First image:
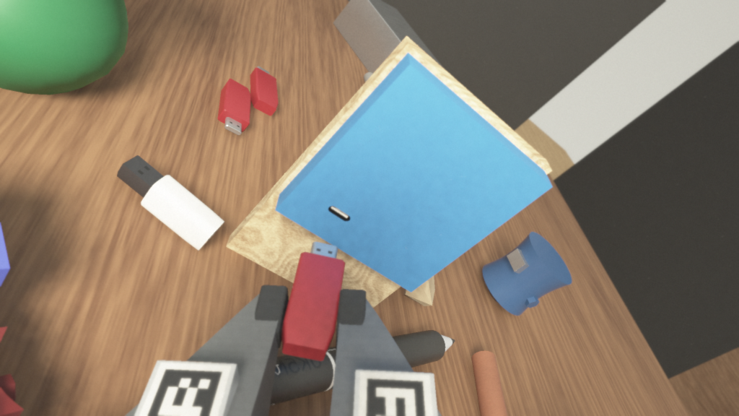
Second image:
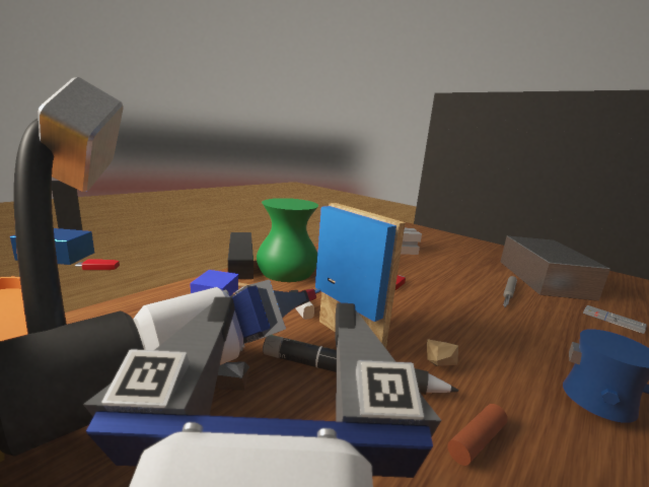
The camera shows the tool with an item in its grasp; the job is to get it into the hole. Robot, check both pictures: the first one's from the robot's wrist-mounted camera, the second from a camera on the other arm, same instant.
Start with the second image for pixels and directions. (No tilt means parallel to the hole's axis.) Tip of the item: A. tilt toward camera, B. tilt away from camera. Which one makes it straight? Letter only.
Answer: B

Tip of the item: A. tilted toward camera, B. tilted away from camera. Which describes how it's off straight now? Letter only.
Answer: A

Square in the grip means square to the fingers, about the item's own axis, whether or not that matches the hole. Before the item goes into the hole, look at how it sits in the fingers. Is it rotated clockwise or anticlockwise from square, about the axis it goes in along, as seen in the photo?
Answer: It's rotated clockwise from square.

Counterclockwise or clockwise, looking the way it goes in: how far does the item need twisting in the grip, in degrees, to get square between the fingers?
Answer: counterclockwise, 10 degrees

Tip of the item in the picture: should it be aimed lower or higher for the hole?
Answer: lower

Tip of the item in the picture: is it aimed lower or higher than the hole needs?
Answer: higher

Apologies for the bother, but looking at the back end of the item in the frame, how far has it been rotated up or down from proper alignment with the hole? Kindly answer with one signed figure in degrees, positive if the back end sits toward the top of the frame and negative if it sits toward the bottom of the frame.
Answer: -5°

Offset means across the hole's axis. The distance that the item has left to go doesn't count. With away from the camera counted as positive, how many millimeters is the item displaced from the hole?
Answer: 3 mm

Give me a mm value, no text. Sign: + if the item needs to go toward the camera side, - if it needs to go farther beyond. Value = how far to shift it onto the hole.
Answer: 3

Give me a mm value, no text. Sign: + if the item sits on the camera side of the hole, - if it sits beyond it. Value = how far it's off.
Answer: -3

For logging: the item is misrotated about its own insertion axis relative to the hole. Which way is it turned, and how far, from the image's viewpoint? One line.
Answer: counterclockwise 27 degrees

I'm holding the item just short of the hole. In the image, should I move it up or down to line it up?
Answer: up

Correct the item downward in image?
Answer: No
